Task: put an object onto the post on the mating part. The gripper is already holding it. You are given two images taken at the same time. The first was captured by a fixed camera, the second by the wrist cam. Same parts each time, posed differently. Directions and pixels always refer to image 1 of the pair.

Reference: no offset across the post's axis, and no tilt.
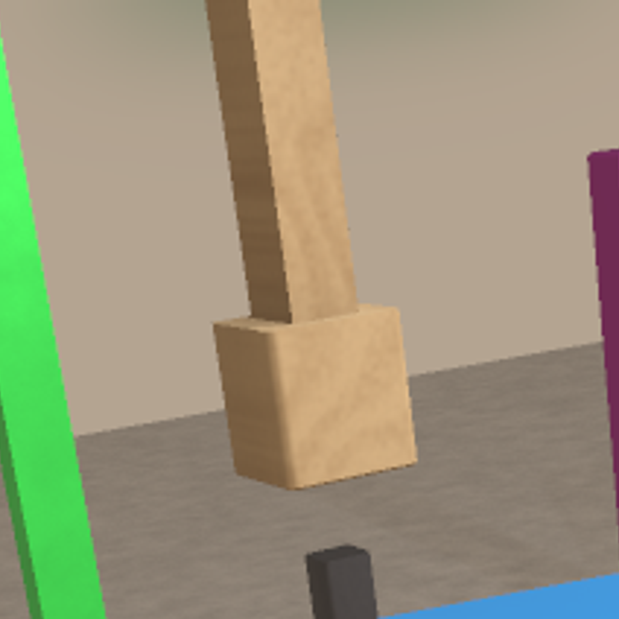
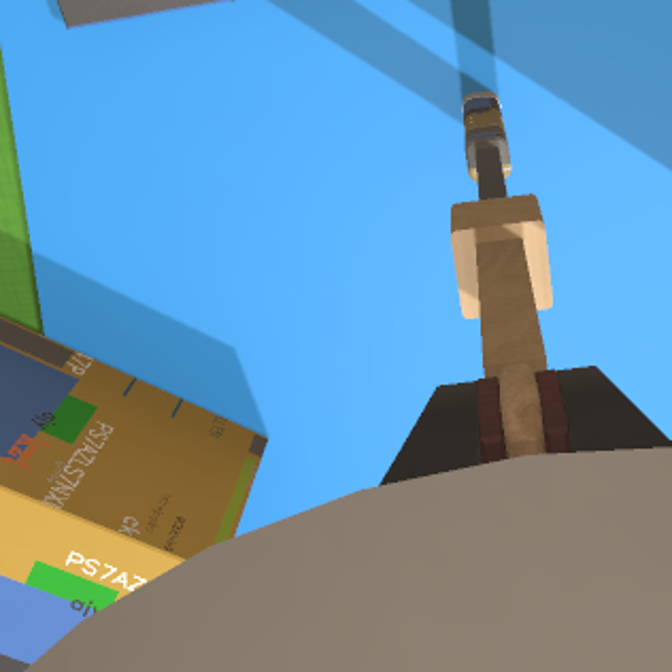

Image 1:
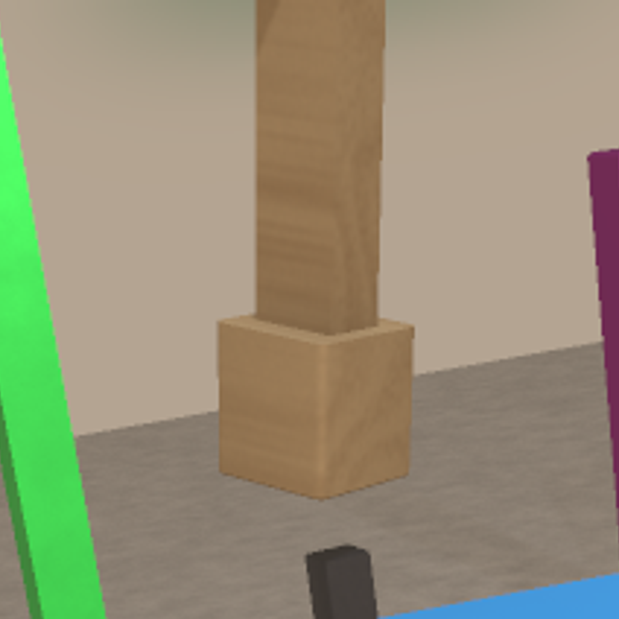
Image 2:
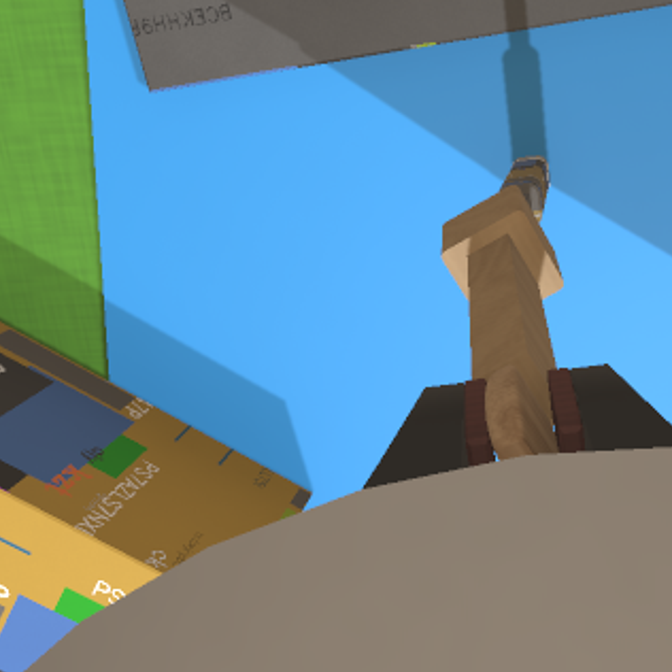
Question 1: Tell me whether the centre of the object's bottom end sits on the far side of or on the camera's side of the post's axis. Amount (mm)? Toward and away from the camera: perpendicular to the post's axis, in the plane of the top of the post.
far side, 2.7 mm
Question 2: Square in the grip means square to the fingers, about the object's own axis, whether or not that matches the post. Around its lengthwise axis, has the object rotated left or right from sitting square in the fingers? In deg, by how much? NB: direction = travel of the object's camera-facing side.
right, 23°

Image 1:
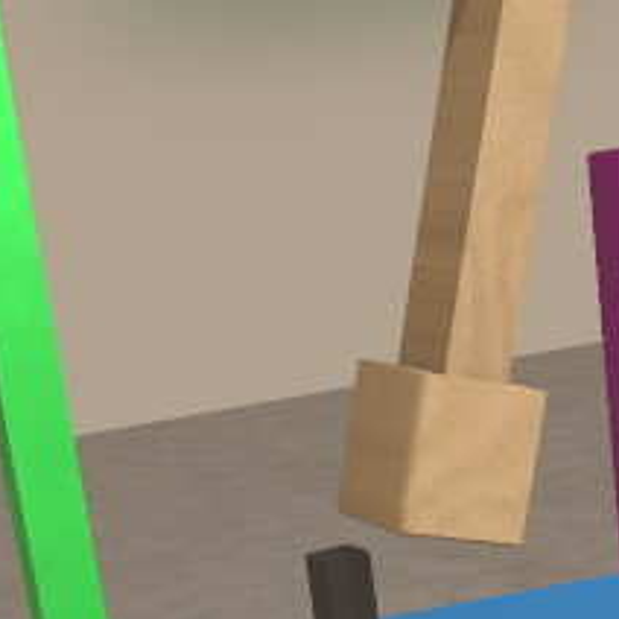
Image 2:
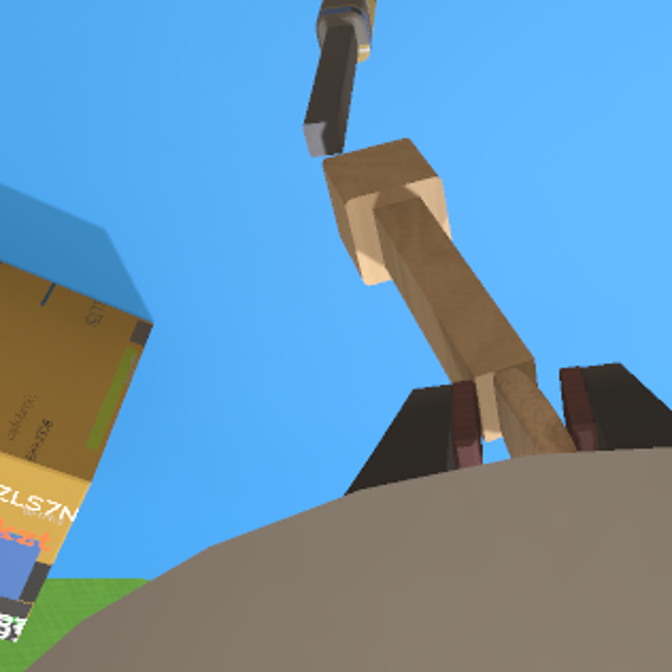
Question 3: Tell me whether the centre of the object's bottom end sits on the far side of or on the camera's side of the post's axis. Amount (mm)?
camera's side, 4.5 mm
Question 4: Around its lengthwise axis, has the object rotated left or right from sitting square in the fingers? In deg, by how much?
0°
